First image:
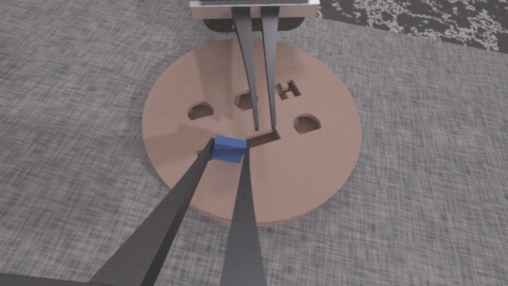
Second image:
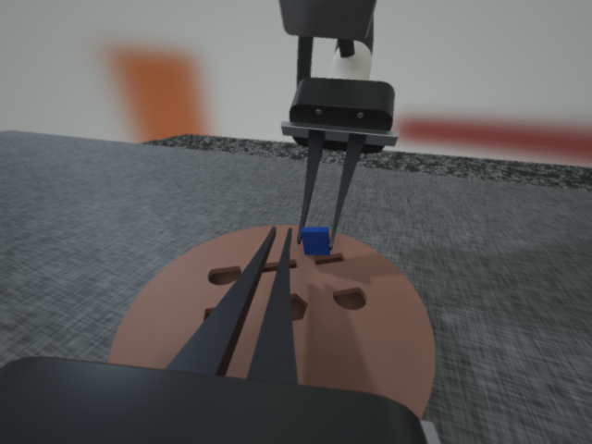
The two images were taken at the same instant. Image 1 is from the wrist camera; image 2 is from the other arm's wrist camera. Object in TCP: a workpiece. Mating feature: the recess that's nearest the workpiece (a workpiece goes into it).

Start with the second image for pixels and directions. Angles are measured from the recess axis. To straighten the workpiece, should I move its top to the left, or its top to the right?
Top to the right
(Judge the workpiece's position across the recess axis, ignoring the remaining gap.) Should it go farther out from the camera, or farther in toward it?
Farther in toward the camera, 4.0 mm.
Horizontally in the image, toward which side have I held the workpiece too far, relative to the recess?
The left.
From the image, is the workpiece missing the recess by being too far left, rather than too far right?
Yes
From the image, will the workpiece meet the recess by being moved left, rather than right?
No
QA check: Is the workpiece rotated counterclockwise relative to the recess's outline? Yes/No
No
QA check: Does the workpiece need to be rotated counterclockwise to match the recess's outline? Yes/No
Yes
